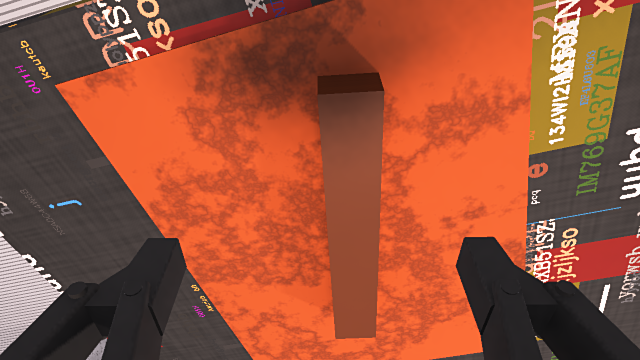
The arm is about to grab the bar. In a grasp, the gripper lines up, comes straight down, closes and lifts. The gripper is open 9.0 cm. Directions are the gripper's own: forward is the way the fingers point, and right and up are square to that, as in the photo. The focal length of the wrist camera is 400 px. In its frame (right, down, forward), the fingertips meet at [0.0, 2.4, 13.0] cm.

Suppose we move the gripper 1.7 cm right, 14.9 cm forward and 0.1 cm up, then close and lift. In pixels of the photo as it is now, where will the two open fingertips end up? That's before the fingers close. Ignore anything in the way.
[275, 73] and [420, 72]

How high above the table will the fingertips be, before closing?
1.4 cm

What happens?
It slips out as the fingers close.

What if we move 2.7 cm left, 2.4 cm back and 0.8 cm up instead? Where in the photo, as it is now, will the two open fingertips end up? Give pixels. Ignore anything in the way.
[49, 299] and [389, 298]

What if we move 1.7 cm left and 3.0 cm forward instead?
[160, 196] and [394, 195]

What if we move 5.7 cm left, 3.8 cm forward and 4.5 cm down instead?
[103, 259] and [296, 259]

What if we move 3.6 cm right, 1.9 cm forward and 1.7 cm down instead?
[296, 247] and [528, 246]

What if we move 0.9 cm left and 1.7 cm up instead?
[140, 215] and [439, 214]

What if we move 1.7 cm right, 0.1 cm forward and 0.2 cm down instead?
[236, 254] and [508, 253]

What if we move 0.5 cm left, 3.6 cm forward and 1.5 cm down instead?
[202, 214] and [416, 213]

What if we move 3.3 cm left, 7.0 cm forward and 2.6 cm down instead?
[167, 185] and [345, 185]
